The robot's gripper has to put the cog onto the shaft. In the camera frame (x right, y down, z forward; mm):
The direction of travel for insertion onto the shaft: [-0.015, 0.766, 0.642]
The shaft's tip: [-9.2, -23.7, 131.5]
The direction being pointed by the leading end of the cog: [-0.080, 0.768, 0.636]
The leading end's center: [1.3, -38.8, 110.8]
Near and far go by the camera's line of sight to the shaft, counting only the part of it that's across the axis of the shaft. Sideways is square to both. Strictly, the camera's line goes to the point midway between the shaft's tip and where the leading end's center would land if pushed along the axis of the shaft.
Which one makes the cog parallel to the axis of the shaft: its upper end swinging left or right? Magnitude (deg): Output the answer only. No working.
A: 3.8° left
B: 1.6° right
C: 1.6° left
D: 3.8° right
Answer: A
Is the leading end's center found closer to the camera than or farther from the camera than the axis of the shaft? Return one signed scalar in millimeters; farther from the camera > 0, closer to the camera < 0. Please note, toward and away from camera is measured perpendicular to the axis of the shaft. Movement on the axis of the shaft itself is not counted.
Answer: -6.5
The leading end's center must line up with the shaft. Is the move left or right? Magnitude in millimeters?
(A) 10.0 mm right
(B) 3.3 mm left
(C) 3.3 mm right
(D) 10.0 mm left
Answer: D
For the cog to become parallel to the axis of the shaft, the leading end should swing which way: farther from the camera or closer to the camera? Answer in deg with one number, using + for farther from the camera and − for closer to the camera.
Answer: 0.2
